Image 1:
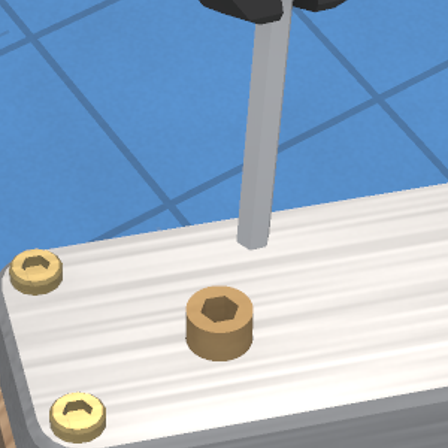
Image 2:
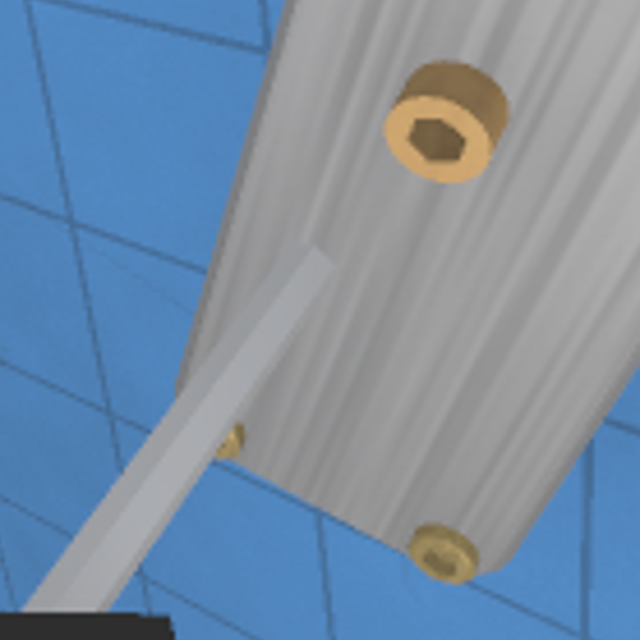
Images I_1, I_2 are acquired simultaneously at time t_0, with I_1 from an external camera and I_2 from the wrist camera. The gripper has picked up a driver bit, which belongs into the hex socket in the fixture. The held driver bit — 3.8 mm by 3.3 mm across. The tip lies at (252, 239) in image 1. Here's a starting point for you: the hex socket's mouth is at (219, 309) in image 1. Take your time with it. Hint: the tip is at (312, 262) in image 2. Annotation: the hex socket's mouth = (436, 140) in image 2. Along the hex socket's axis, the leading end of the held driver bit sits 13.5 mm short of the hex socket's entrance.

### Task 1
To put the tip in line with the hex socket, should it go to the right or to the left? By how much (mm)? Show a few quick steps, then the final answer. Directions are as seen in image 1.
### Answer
Tip at (252, 239), hex socket at (219, 309)
Gap along the axis ≈ 13.5 mm
Pushed straight in, it lands at (250, 326)
Its miss has a component of 30.8 px to the right
Scale that way ≈ 8.84 px/mm
Offset = 30.8 / 8.84 = 3.5 mm
=> Left, 3.5 mm

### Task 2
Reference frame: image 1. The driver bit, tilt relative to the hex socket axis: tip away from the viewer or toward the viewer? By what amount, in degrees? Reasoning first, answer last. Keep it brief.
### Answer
If it were straight, the driver bit would be seen about 47° from end-on
It's seen about 43° from end-on
Its rear end leans 47 - 43 = 4° toward the viewer, so its tip points away from the viewer
=> Away, 4 degrees

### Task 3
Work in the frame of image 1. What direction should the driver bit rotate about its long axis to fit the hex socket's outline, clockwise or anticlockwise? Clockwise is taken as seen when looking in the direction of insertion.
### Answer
Clockwise

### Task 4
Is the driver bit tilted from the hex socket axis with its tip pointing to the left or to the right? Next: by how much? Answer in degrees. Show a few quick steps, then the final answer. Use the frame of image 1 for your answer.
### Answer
Tip at (252, 239)
30 mm back along its center line: (272, 32)
If it were straight, that would be at (259, 19)
The difference has a component of 13.3 px to the right
At about 10.05 px/mm, that's 13.3 / 10.05 = 1.3 mm
Its rear end leans asin(1.3 / 30) = 2° that way, so its tip points to the left
=> Left, 2 degrees

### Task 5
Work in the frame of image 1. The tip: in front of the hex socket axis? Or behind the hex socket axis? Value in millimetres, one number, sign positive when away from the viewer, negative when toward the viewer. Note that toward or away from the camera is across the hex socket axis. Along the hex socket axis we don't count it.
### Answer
-2.7

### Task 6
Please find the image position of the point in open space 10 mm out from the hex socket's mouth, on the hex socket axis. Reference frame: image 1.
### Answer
(220, 244)

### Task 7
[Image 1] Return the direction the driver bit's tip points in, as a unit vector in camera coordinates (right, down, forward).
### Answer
[-0.02, 0.67, 0.74]

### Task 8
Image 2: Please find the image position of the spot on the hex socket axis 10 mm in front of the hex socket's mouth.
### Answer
(390, 227)

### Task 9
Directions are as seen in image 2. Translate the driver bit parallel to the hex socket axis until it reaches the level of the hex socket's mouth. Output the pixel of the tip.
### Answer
(380, 144)

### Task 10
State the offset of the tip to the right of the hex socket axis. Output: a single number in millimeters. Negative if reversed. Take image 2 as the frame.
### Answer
-3.3

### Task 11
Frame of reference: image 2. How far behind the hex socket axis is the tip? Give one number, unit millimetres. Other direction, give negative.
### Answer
+2.9
